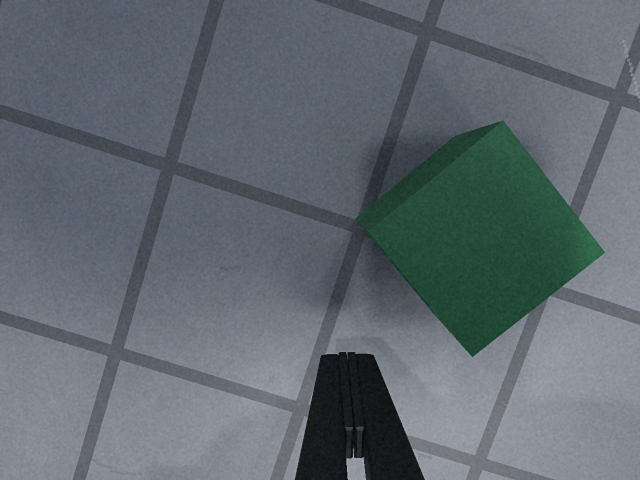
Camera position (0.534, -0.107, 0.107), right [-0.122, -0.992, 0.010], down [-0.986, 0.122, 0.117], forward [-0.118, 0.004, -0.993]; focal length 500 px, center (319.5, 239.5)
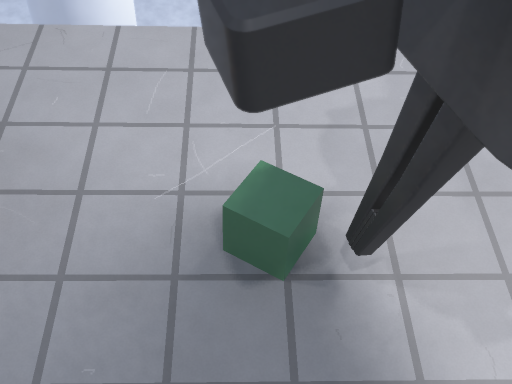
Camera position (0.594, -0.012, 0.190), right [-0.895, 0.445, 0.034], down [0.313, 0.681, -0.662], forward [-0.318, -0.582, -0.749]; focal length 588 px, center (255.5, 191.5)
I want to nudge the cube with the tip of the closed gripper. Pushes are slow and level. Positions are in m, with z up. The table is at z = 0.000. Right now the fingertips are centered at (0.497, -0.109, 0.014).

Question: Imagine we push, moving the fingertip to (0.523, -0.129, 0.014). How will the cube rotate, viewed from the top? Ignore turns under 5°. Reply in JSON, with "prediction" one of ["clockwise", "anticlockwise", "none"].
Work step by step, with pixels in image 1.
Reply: The push goes from (346, 365) to (439, 222).
In image 1, it goes mostly up.
The center of mass is at (462, 233).
The push's line passes left of the center of mass.
Pushing up, left of the center of mass, turns it clockwise.
Answer: {"prediction": "clockwise"}

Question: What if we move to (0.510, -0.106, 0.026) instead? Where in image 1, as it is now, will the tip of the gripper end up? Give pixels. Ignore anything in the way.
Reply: (327, 321)

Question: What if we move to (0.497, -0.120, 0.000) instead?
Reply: (394, 335)
